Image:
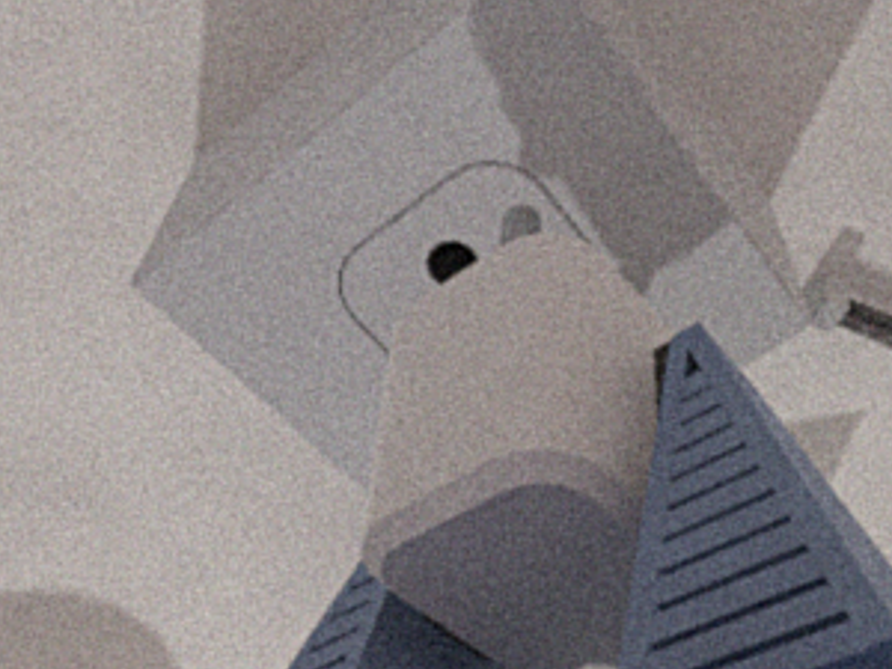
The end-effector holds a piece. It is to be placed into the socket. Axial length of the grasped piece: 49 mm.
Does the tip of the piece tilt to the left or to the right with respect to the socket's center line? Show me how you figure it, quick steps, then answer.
Tip at [573, 271]
30 mm back along its center line: [572, 458]
If it were straight, that would be at [582, 420]
The difference has a component of 8.7 px to the left
At about 10.03 px/mm, that's 8.7 / 10.03 = 0.9 mm
Its back end leans asin(0.9 / 30) = 2° that way, so its tip points to the right
Answer: right
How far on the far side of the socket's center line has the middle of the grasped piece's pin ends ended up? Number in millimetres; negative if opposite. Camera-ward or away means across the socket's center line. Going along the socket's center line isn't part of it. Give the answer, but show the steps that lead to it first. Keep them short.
Tip at [573, 271], socket at [502, 318]
Gap along the axis ≈ 3.1 mm
Pushed straight in, it lands at [572, 258]
Its miss has a component of 59.5 px nearer to the camera
Scale that way ≈ 7.25 px/mm
Offset = 59.5 / 7.25 = 8.2 mm
Answer: -8.2
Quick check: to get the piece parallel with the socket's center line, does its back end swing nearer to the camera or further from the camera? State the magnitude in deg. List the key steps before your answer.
Tip at [573, 271]
30 mm back along its center line: [572, 458]
If it were straight, that would be at [582, 420]
The difference has a component of 40.6 px further from the camera
At about 8.05 px/mm, that's 40.6 / 8.05 = 5.0 mm
Its back end leans asin(5.0 / 30) = 10° that way, so its tip points nearer to the camera
Answer: nearer, 10 degrees
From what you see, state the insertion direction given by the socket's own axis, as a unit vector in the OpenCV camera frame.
[-0.01, -0.65, 0.76]
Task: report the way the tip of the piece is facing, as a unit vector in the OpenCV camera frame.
[0.02, -0.77, 0.64]
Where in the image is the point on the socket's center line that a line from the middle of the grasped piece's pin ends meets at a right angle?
[501, 332]
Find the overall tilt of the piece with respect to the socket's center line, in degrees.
10 degrees
